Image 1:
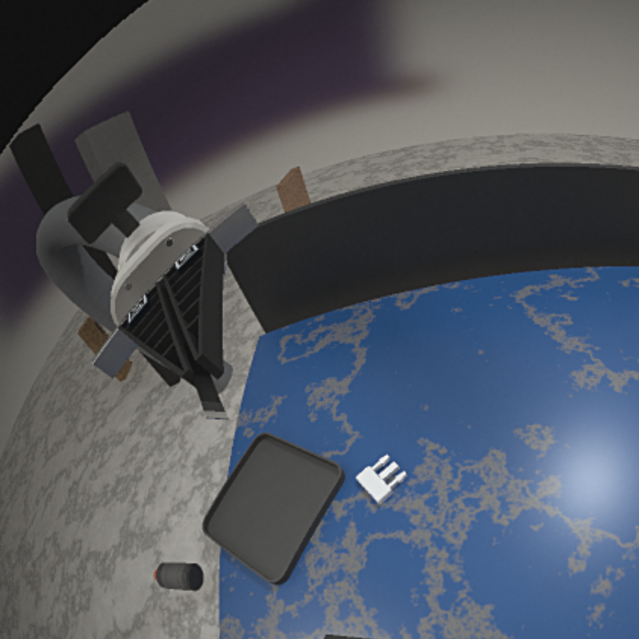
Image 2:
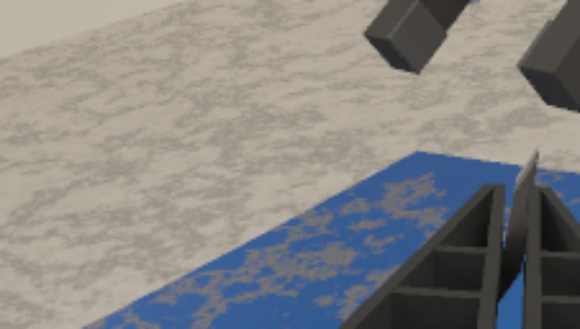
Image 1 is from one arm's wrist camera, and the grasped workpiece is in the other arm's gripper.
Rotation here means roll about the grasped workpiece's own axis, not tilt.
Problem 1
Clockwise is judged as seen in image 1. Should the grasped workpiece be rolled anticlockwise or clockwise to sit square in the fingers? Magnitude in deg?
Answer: Clockwise, 29°
